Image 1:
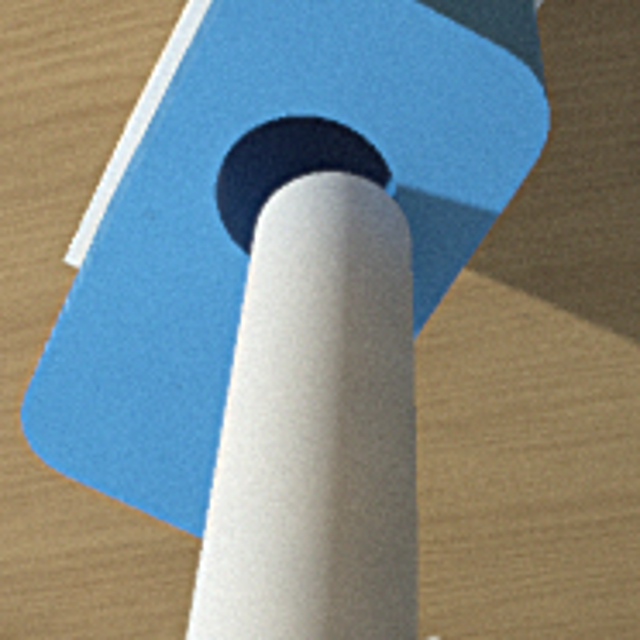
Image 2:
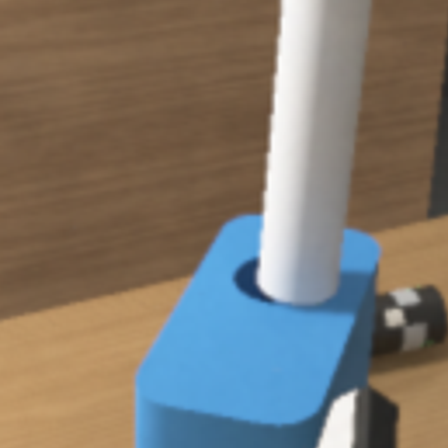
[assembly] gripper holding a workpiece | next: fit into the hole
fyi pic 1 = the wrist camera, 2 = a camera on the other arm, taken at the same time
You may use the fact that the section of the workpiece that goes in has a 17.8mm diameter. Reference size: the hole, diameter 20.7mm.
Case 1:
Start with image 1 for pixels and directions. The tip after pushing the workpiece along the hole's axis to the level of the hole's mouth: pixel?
(333, 237)
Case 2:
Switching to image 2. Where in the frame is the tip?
(297, 287)
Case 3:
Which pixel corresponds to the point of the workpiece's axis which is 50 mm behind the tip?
(319, 81)
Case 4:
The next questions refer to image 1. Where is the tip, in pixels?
(333, 239)
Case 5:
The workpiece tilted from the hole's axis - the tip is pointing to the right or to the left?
Left
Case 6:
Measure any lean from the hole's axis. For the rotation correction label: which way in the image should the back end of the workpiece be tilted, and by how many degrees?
Left, 2°
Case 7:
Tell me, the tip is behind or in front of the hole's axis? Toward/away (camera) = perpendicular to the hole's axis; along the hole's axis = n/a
Behind
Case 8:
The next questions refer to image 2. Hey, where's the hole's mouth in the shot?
(279, 278)
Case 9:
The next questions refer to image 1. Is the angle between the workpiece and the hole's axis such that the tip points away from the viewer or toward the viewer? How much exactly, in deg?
Away, 2°
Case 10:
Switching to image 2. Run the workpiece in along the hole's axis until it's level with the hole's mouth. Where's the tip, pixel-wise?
(297, 289)
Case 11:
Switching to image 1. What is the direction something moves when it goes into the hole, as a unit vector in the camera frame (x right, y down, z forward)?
[0.17, -0.65, 0.74]
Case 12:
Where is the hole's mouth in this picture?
(305, 198)
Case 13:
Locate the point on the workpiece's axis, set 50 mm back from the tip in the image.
(315, 492)
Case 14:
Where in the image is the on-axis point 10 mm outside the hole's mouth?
(297, 238)
